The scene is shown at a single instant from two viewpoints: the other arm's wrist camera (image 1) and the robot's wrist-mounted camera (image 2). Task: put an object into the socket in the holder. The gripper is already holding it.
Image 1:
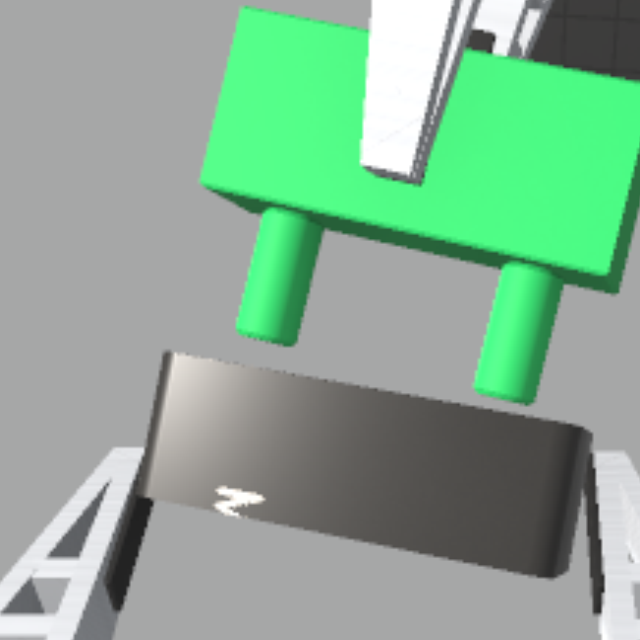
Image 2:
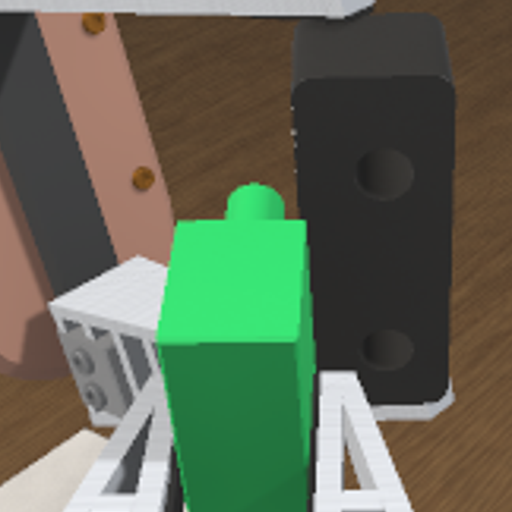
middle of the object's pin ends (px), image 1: [381, 369]
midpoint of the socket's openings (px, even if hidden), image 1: [397, 396]
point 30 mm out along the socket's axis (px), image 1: [439, 172]
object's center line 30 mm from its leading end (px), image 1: [442, 118]
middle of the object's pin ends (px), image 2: [265, 292]
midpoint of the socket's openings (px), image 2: [385, 267]
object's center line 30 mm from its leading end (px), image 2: [250, 452]
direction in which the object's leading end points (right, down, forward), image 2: [-0.03, -0.68, 0.73]
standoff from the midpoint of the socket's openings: 2.1 mm
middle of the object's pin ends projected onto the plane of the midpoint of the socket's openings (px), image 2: [265, 283]
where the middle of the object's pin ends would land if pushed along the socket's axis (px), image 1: [378, 387]

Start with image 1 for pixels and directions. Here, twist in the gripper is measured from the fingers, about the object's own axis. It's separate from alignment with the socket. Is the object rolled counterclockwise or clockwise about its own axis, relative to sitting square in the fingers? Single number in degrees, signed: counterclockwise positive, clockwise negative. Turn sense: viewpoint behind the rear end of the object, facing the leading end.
0

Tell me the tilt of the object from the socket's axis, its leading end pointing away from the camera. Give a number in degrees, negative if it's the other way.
3

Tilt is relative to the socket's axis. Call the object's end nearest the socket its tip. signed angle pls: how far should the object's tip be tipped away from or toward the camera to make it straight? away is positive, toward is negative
-3°

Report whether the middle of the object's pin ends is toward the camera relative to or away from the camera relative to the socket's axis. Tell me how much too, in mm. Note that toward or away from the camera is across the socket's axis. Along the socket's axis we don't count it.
toward, 16.5 mm

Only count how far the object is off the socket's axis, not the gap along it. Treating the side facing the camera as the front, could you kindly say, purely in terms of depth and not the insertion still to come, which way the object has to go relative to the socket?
Toward the back

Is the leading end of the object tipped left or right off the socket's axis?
left

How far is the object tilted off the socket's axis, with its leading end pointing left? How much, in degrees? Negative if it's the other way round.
3
